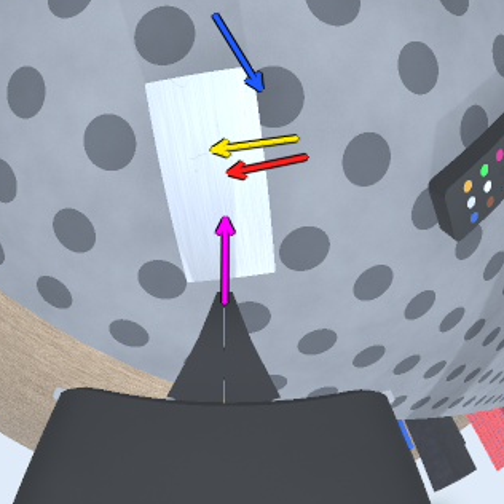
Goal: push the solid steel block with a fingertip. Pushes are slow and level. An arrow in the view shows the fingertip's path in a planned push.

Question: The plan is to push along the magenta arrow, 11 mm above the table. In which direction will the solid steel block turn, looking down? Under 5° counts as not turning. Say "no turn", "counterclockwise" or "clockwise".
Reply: no turn
